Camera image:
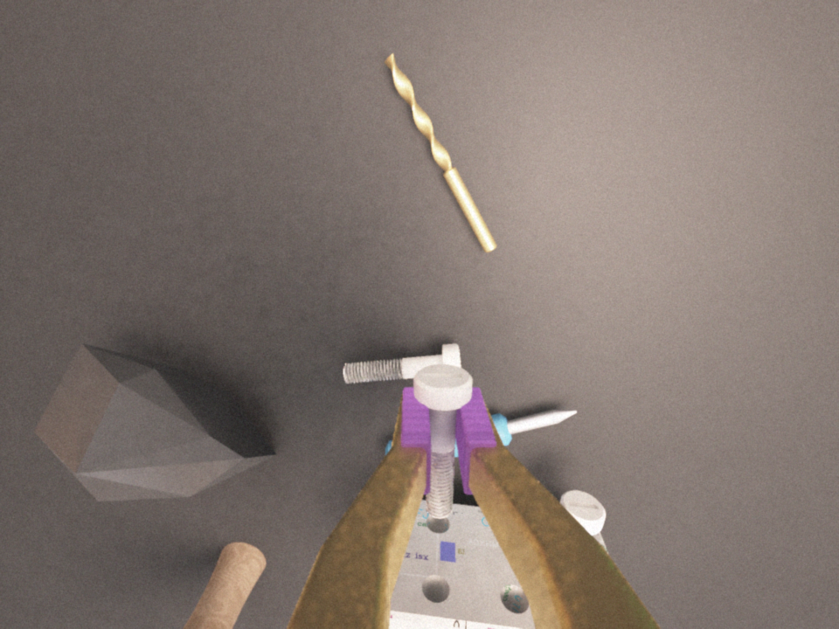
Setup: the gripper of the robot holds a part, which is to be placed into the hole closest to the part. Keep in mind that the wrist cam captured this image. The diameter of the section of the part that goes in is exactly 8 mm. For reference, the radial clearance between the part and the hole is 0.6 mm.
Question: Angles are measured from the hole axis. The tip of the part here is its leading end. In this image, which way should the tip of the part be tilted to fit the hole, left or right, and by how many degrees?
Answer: Left, 4.3 degrees

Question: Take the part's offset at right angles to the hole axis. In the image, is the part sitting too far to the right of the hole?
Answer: No

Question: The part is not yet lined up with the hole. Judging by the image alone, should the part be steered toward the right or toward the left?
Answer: Toward the right

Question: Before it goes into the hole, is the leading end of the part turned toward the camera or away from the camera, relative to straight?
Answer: toward
